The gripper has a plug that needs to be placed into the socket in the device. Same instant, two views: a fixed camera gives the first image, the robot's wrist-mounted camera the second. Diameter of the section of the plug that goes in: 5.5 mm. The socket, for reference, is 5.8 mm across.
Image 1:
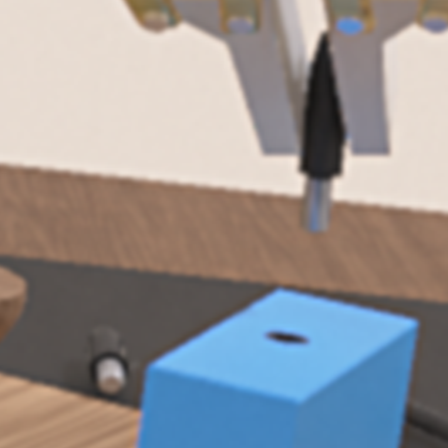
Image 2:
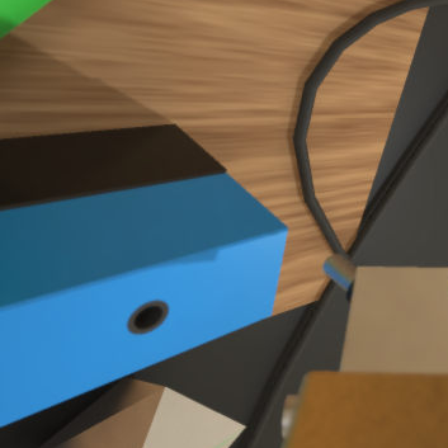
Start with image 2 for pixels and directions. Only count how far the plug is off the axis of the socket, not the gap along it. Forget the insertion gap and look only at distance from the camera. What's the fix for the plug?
Move it toward the camera.
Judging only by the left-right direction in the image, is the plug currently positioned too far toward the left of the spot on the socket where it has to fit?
No
